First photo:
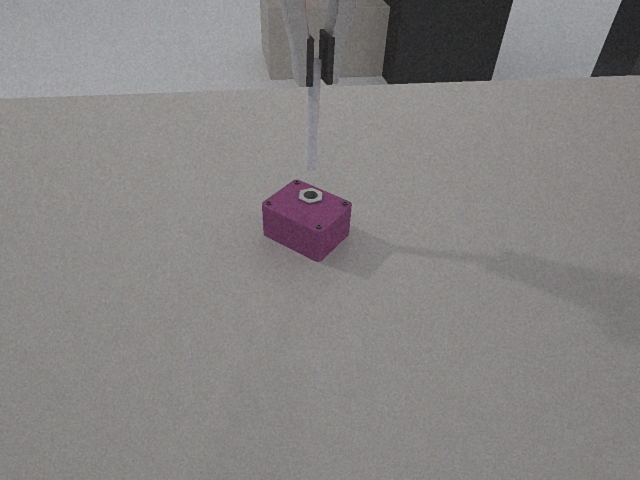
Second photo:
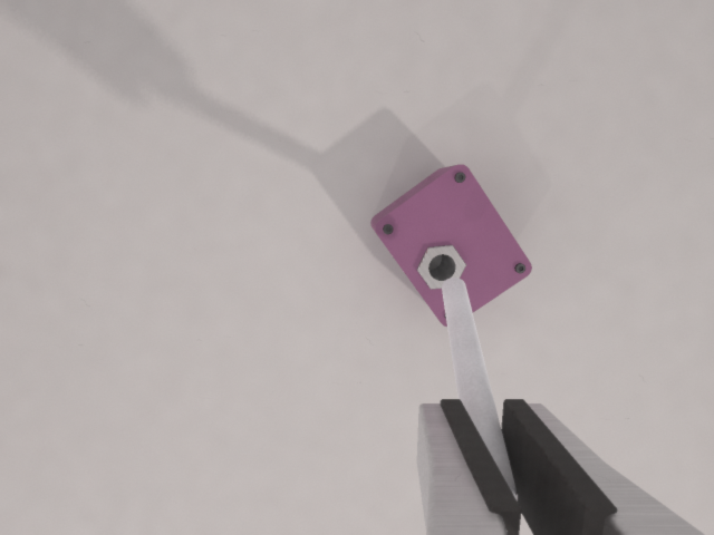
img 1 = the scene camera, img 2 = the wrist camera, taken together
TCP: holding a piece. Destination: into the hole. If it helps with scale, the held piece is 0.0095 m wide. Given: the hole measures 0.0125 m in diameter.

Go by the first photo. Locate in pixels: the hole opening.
[310, 194]
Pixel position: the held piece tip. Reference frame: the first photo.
[310, 169]
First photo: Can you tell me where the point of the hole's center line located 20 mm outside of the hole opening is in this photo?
[311, 175]
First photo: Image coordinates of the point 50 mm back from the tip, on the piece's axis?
[313, 107]
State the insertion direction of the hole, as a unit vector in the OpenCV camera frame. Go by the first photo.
[-0.05, 0.77, 0.64]
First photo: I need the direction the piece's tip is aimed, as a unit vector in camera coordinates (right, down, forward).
[-0.06, 0.94, 0.34]
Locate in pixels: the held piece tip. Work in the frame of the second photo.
[453, 287]
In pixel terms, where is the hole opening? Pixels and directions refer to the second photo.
[442, 267]
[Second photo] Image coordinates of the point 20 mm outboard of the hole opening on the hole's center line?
[453, 277]
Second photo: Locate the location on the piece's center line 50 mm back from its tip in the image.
[471, 377]
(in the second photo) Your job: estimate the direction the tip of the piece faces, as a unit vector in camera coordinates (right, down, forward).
[0.13, -0.49, 0.86]
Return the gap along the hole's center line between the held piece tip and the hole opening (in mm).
23 mm
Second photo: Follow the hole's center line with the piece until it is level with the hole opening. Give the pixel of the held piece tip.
[440, 275]
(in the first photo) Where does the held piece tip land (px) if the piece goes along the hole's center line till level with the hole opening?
[310, 192]
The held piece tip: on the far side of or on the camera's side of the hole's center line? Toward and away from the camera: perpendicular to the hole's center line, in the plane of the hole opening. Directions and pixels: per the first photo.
Far side
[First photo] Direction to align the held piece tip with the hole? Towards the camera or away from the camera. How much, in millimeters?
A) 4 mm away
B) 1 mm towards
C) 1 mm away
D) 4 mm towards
D
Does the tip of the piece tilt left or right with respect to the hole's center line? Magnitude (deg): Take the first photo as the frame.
Left, 1°
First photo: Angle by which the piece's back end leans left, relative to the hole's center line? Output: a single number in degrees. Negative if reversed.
-1
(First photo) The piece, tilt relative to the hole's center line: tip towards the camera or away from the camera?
Towards
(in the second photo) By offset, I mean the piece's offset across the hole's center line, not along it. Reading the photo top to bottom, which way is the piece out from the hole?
Toward the bottom
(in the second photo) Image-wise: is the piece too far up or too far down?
Too far down
